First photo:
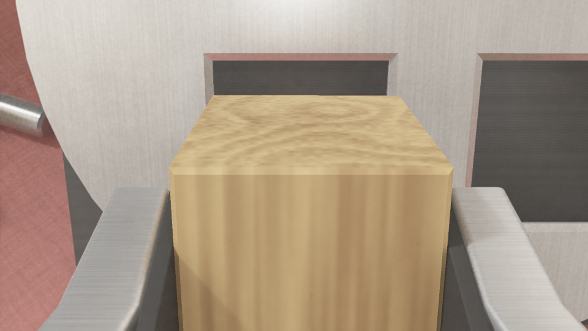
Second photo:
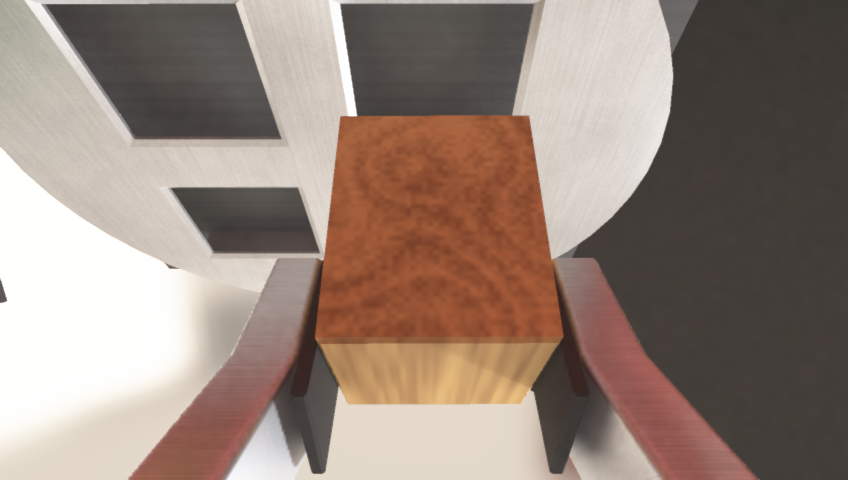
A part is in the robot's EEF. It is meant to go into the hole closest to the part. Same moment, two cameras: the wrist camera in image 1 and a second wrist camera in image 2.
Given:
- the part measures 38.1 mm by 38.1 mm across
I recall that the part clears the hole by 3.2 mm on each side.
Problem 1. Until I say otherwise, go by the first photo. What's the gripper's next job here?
It's lined up and straight, so slide it straight in.
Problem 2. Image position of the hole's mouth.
[300, 146]
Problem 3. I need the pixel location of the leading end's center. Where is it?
[305, 181]
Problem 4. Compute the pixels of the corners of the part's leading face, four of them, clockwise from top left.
[217, 98], [394, 98], [386, 258], [223, 258]
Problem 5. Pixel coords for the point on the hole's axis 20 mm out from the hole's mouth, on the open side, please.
[301, 171]
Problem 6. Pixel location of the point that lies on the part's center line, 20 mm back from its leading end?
[306, 218]
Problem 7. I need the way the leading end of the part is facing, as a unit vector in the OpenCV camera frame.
[0.00, -0.31, 0.95]
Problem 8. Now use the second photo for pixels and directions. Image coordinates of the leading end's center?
[433, 173]
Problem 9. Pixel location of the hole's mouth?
[435, 84]
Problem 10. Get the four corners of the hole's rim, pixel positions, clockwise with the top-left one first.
[338, 6], [535, 6], [507, 142], [359, 142]
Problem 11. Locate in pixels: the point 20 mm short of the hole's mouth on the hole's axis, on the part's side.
[436, 140]
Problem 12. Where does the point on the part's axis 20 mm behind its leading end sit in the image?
[434, 246]
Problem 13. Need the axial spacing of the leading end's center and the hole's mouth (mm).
29.4
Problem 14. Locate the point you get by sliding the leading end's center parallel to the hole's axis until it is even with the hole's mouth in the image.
[432, 86]
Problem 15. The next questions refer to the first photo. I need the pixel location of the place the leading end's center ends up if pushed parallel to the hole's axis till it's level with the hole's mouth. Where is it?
[303, 143]
